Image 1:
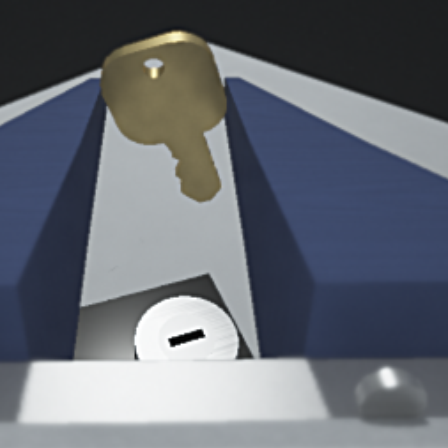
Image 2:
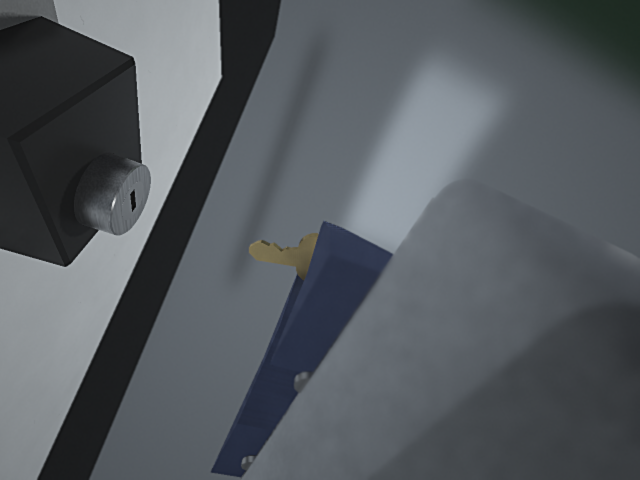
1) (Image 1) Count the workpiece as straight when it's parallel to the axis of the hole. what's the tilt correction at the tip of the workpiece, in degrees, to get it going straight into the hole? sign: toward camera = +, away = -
+10°
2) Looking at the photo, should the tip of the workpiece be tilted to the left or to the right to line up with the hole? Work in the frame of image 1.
To the left.
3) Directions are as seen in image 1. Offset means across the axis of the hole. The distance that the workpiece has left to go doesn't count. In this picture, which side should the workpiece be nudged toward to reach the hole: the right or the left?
It should be nudged toward the left.
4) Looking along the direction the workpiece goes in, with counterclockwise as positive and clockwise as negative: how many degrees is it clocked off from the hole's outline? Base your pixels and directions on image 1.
-18°
